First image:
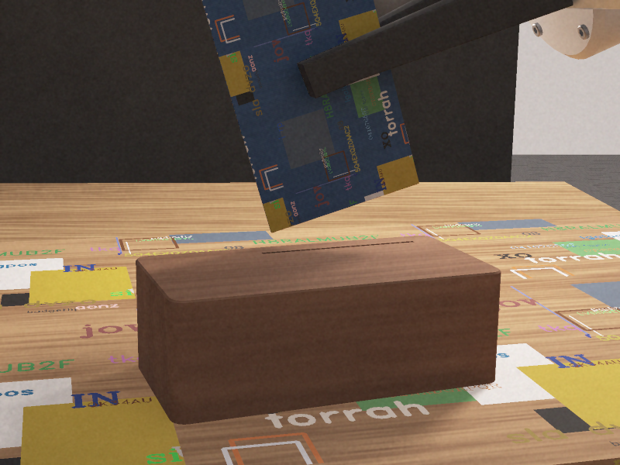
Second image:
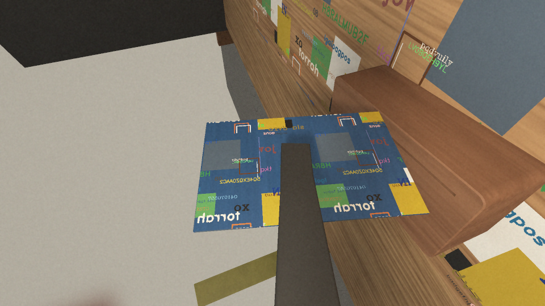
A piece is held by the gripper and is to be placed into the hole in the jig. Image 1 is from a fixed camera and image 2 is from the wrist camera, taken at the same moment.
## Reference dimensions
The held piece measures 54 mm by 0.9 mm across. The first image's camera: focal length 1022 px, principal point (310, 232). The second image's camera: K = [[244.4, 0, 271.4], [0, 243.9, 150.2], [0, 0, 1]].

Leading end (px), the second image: (400, 154)
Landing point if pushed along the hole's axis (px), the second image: (421, 147)
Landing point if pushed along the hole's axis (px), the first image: (345, 240)
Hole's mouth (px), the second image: (406, 152)
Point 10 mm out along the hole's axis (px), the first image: (340, 217)
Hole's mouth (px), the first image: (339, 247)
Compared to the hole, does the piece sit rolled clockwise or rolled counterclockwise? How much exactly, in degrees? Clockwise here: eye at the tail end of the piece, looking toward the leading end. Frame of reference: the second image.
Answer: 7° clockwise
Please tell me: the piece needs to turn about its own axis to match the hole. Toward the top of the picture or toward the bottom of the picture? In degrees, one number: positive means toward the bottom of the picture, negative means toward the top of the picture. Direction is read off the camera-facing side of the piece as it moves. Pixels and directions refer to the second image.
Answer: -7
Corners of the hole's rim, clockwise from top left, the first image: (264, 252), (409, 241), (411, 242), (265, 253)
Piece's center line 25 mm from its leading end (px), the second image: (343, 158)
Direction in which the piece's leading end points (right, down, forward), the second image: [1.00, -0.07, 0.03]
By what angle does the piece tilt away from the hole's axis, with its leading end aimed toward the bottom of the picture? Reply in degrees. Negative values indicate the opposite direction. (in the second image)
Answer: 15
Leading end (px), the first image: (346, 207)
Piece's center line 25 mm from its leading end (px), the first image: (326, 138)
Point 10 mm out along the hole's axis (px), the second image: (389, 158)
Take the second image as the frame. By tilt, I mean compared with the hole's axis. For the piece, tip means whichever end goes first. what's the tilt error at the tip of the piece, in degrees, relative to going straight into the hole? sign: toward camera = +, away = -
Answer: +8°
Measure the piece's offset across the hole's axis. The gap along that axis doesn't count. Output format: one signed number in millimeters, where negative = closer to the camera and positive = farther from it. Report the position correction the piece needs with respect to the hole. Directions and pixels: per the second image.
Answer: 10
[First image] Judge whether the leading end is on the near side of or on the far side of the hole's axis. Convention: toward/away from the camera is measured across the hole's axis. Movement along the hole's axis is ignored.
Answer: Far side
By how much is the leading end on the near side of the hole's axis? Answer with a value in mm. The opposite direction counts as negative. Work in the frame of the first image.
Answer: -9
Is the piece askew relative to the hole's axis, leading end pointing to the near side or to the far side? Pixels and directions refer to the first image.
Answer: Far side
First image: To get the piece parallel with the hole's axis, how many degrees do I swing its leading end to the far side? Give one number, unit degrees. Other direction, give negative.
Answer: -5
